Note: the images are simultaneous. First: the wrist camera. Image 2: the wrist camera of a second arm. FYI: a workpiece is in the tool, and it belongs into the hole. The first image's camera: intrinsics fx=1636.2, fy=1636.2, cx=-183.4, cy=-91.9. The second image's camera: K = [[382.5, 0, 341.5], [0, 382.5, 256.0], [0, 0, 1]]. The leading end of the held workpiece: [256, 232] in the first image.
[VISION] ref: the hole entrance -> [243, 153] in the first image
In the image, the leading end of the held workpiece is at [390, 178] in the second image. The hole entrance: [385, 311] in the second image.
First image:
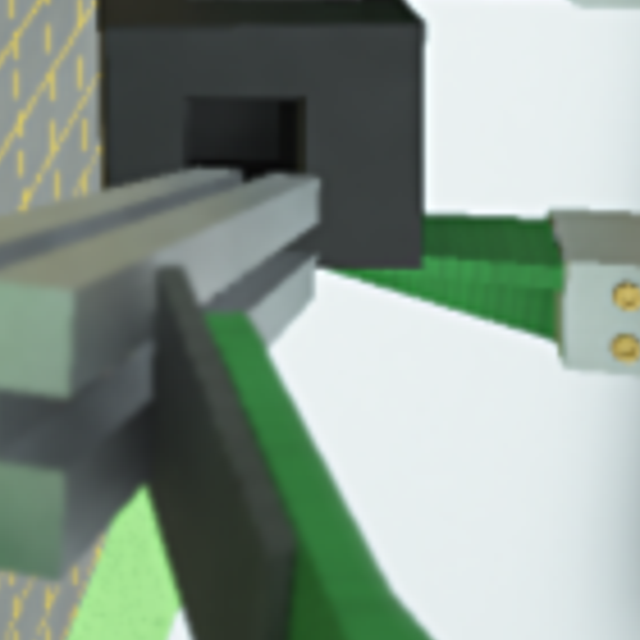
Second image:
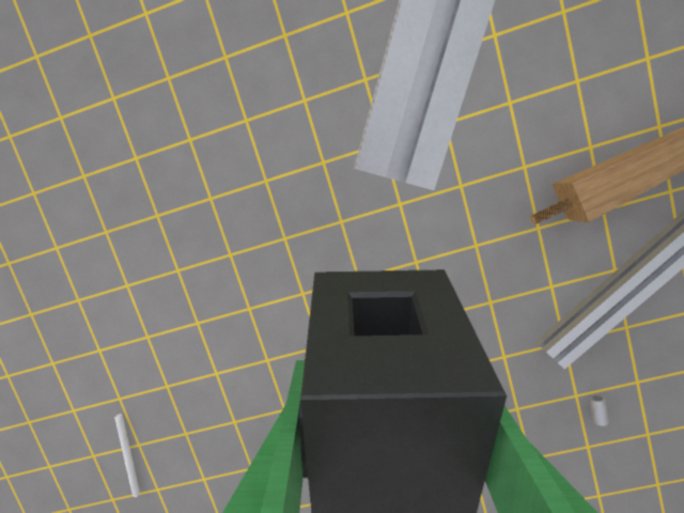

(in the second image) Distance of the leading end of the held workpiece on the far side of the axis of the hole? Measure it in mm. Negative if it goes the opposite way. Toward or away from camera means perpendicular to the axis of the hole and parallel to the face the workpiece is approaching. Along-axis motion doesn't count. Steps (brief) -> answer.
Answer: The second image: tip at [390, 178], hole at [385, 311]
The first image: tip at [256, 232], hole at [243, 153]
Let g be the gap along the axis, d the offset away from the second image's camera, and s the offset to the right in the second image
s ≈ -0.1 mm
In the second image it looks 26.9 mm out along the axis: 0.81 g + 0.59 d = 26.9
In the first image it looks -1.8 mm across the axis (right is positive): -0.91 d + 0.43 s = -1.8
Solving: g = 31.8 mm, d = 1.9 mm
So: 1.9

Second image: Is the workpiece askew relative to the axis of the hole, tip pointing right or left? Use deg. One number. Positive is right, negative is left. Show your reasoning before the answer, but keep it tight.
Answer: Tip at [390, 178]
30 mm back along its center line: [436, 19]
If it were straight, that would be at [398, 3]
The difference has a component of 42.0 px right
At about 5.75 px/mm, that's 42.0 / 5.75 = 7.3 mm
Its tail end leans asin(7.3 / 30) = 14° that way, so its tip points left
So: -14

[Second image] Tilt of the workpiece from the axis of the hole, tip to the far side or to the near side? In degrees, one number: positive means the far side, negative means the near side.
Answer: -16
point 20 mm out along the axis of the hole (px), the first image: [260, 200]
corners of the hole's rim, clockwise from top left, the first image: [189, 102], [297, 102], [297, 203], [190, 202]
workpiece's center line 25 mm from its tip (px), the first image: [226, 248]
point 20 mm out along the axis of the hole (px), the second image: [388, 235]
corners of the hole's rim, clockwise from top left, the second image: [352, 294], [411, 293], [423, 331], [354, 333]
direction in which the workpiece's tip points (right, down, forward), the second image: [-0.26, 0.94, 0.23]
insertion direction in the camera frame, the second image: [0.02, 0.88, 0.47]
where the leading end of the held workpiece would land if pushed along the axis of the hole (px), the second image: [385, 306]
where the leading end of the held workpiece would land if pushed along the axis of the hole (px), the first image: [230, 152]

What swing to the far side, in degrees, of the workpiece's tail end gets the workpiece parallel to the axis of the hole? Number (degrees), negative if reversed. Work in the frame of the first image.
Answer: 20

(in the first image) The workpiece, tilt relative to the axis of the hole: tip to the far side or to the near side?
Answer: far side

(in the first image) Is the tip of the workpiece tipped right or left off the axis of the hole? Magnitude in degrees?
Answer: 8° right

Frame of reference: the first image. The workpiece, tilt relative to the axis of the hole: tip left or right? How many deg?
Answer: 8° right
